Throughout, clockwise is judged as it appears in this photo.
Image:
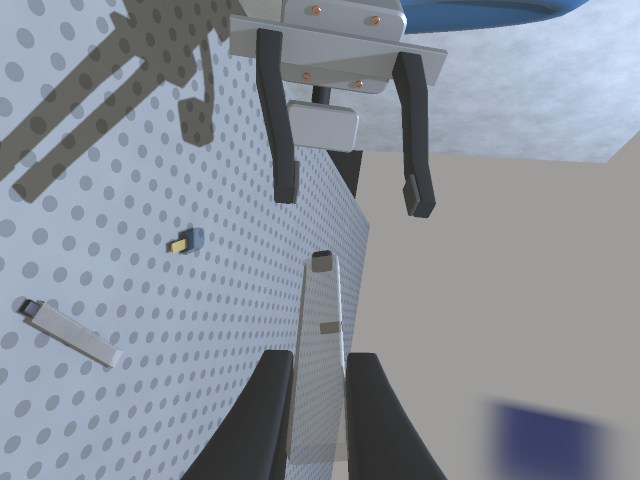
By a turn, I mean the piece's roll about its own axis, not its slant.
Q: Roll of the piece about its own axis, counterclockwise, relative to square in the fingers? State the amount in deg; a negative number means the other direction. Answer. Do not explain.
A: 10
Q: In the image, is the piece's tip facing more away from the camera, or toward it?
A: away
